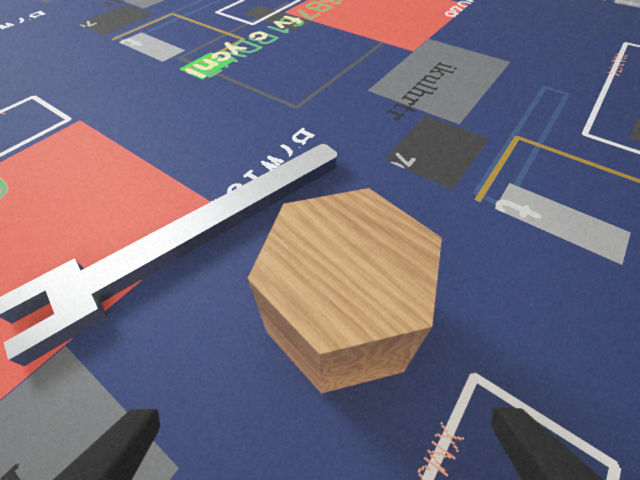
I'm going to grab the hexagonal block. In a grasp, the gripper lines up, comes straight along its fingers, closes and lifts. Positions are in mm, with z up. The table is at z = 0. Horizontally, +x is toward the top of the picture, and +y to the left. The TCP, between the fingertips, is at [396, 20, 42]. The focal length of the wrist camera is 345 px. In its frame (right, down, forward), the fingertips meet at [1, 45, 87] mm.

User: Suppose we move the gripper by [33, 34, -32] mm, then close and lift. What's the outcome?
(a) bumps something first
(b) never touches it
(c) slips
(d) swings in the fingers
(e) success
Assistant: a

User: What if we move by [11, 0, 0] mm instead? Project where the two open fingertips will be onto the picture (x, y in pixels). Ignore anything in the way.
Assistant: [170, 372] and [479, 371]

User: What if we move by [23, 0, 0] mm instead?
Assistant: [181, 330] and [468, 328]

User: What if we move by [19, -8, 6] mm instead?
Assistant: [198, 335] and [507, 333]

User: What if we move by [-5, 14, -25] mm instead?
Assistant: [142, 450] and [418, 449]
